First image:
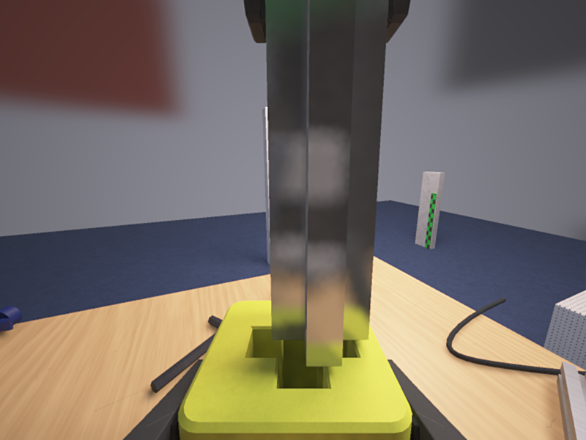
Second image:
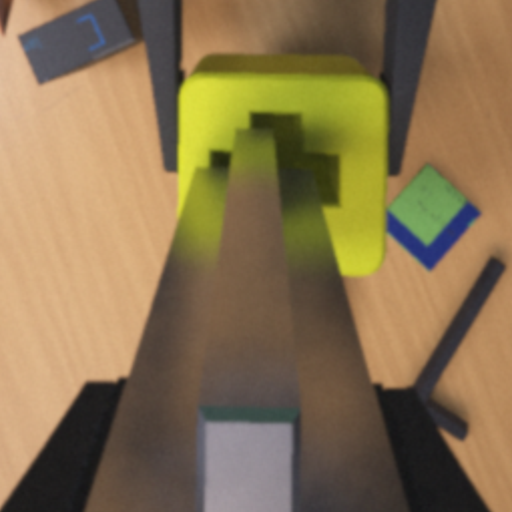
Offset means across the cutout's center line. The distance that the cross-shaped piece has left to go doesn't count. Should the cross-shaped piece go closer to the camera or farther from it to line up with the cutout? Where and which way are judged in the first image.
Closer
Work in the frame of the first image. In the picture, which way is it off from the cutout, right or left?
right
